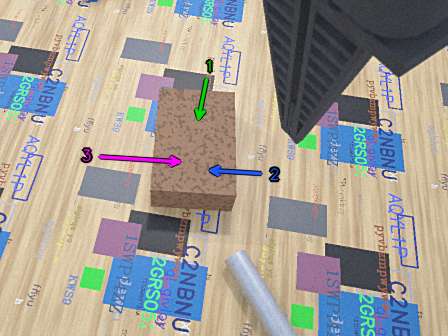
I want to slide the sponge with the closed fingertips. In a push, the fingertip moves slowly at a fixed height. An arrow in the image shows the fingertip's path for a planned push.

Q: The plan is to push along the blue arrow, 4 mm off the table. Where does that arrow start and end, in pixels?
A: From (260, 173) to (210, 170)

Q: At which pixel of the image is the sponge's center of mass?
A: (194, 147)

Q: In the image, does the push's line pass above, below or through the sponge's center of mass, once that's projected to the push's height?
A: Below it

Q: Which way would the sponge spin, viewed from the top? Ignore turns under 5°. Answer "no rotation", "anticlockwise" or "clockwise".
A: clockwise
